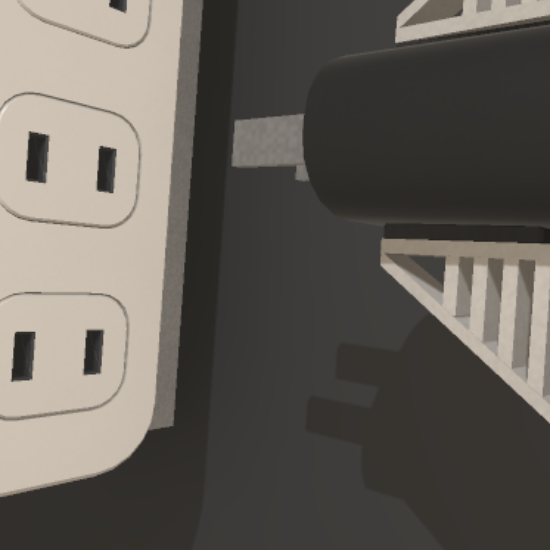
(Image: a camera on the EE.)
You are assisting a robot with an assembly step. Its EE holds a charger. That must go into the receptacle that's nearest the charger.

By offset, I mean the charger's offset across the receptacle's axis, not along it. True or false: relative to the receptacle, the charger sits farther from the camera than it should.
True
